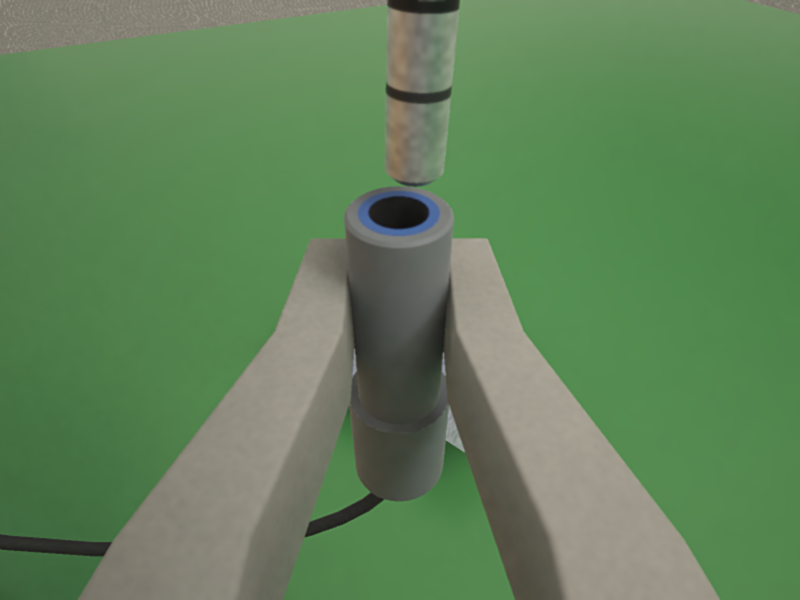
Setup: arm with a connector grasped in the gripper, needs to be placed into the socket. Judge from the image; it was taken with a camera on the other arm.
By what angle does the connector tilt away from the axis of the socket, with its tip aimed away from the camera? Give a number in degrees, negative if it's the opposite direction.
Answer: -2

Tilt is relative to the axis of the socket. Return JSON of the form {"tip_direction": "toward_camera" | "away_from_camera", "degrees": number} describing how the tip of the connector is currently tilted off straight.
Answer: {"tip_direction": "toward_camera", "degrees": 2}

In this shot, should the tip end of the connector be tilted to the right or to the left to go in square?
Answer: It should be tilted to the right.

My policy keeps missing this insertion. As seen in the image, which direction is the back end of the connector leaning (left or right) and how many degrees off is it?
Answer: Right, 2 degrees

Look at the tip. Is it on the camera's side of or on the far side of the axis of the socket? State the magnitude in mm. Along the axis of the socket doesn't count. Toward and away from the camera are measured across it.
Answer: far side, 2 mm
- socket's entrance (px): (398, 212)
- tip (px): (413, 177)
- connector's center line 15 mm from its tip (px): (422, 24)
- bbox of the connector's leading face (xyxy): [393, 168, 434, 186]
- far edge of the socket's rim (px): (399, 196)
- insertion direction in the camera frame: [0.00, 0.74, 0.67]
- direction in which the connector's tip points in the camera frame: [-0.03, 0.77, 0.64]
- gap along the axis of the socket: 4 mm
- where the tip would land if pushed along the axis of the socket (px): (413, 205)
